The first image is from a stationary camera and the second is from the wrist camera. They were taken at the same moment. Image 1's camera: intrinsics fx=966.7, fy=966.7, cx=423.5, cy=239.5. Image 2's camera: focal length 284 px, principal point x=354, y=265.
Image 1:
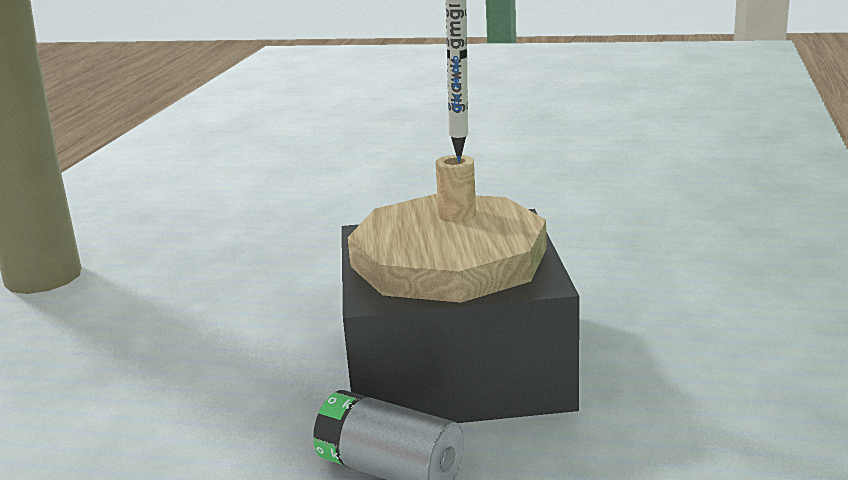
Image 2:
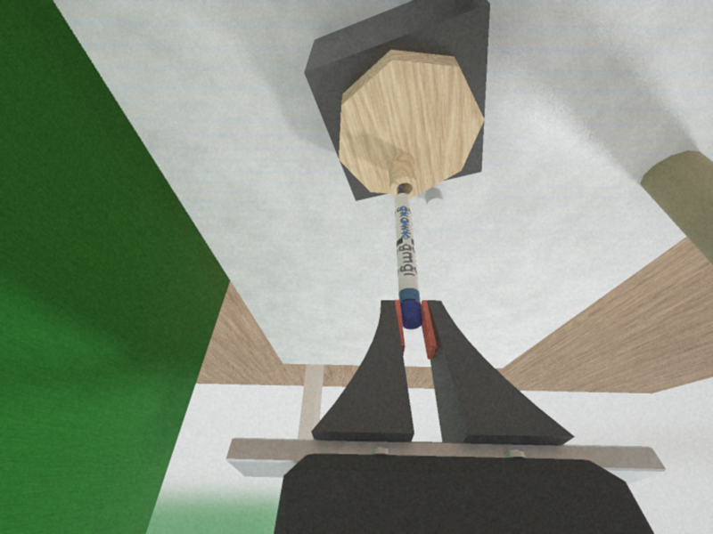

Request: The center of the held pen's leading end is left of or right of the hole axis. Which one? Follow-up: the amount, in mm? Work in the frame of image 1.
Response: 2 mm right

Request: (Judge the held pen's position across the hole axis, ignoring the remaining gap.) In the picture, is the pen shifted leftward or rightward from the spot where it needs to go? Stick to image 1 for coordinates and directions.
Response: It's shifted rightward.

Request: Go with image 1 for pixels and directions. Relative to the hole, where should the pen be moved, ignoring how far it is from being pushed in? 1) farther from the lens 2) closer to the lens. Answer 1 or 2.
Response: 1

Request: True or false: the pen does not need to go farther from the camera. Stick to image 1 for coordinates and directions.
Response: False

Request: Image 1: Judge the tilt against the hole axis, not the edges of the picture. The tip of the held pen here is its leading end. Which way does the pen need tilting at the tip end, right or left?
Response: Right

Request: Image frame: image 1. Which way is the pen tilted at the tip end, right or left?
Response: Left

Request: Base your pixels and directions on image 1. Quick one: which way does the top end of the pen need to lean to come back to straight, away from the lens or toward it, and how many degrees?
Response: Away from the lens, 5°

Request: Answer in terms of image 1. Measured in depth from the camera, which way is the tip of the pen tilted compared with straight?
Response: Away from the camera
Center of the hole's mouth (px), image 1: x=454, y=161
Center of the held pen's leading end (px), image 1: x=459, y=162
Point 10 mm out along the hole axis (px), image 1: x=453, y=142
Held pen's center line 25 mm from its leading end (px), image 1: x=458, y=116
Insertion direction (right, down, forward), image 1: [0.06, 0.91, 0.40]
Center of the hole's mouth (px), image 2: x=404, y=189
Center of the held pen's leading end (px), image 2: x=400, y=185
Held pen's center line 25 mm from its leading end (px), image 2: x=402, y=208
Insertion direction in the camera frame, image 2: [0.02, -0.80, 0.59]
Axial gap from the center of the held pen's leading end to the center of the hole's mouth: 1 mm
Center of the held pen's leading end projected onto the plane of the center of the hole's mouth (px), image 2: x=400, y=185
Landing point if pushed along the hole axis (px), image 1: x=459, y=163

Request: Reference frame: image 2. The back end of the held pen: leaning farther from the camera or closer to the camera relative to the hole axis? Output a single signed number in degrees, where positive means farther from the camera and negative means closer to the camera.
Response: -5

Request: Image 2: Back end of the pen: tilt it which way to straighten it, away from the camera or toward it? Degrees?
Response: Away from the camera, 5°
